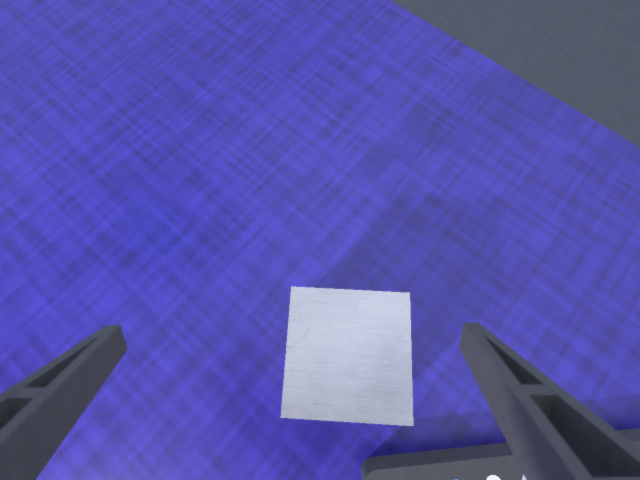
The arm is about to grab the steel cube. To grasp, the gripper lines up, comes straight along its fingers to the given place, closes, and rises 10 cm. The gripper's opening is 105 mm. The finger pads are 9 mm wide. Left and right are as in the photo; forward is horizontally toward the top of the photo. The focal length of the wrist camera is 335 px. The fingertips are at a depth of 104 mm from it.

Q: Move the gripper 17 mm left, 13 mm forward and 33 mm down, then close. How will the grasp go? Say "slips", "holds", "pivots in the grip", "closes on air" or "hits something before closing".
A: hits something before closing

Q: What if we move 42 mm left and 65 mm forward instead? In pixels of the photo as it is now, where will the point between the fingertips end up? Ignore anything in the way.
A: (184, 153)

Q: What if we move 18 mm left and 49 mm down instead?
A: (262, 339)

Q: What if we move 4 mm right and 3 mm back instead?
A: (303, 344)

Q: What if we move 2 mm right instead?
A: (299, 336)

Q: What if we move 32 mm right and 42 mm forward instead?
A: (387, 209)

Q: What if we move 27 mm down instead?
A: (298, 338)
